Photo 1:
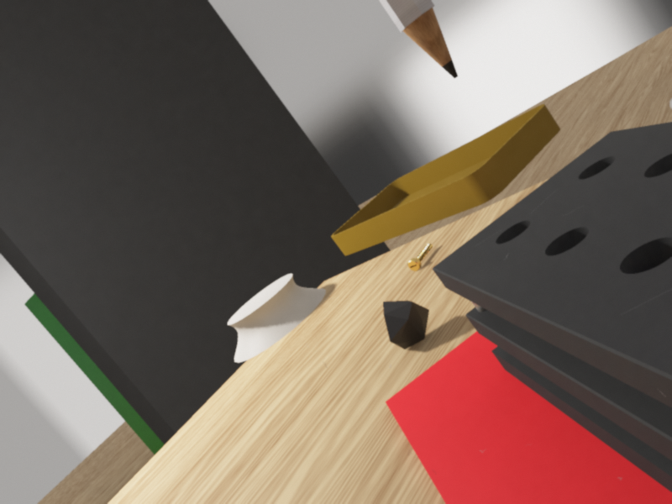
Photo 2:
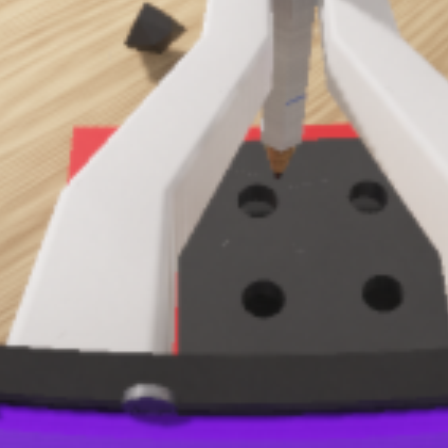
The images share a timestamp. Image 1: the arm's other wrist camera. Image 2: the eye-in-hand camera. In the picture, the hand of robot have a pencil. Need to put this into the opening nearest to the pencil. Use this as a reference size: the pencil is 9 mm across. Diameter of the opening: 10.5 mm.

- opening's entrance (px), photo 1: [566, 241]
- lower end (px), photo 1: [456, 77]
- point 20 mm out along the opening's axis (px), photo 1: [517, 168]
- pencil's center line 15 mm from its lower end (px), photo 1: [417, 19]
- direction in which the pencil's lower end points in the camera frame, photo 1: [0.59, 0.79, 0.16]
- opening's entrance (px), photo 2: [263, 298]
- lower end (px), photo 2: [277, 178]
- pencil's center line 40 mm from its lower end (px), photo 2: [288, 42]
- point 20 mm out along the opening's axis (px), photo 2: [266, 256]
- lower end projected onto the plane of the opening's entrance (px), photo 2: [269, 281]
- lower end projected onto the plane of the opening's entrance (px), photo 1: [562, 235]

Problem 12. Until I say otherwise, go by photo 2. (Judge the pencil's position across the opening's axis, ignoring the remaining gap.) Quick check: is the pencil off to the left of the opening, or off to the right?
It's off to the right.

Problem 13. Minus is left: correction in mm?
-1 mm

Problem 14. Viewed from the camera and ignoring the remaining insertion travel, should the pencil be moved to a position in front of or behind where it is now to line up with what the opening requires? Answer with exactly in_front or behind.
in_front

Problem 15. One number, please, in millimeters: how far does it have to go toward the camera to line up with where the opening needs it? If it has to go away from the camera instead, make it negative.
+5 mm

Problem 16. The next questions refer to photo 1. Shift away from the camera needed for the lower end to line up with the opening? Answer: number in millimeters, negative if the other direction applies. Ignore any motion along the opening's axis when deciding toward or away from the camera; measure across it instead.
-5

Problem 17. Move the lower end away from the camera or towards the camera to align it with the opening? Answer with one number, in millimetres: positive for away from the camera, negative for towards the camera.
-5

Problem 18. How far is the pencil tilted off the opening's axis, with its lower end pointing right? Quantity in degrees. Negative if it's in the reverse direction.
0
